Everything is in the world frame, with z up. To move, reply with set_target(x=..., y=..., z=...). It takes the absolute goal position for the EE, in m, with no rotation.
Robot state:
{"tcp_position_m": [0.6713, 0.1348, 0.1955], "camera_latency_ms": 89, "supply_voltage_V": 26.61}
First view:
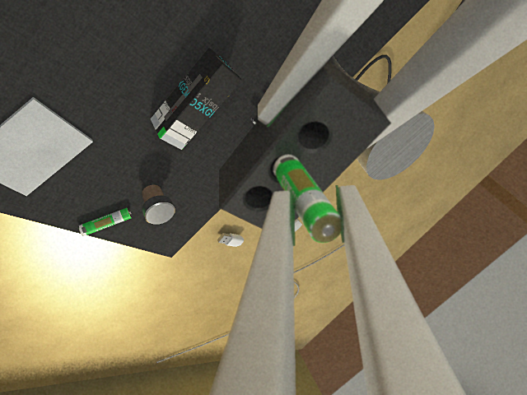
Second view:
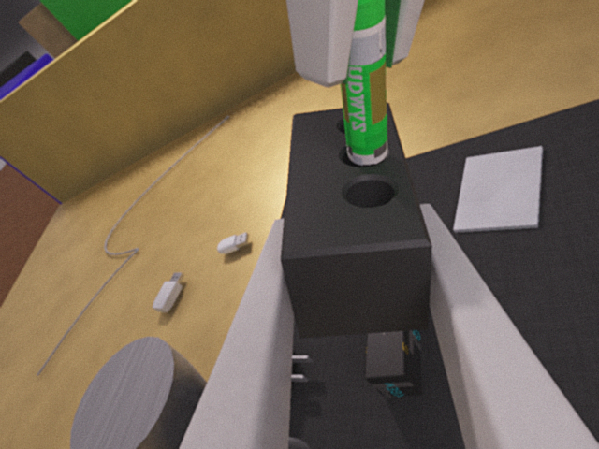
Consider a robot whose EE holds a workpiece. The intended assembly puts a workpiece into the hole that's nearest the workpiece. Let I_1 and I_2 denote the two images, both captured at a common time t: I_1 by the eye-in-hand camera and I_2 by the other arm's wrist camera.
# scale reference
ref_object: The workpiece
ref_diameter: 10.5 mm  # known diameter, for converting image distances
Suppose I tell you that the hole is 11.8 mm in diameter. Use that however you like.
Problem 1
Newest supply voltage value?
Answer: 26.61 V
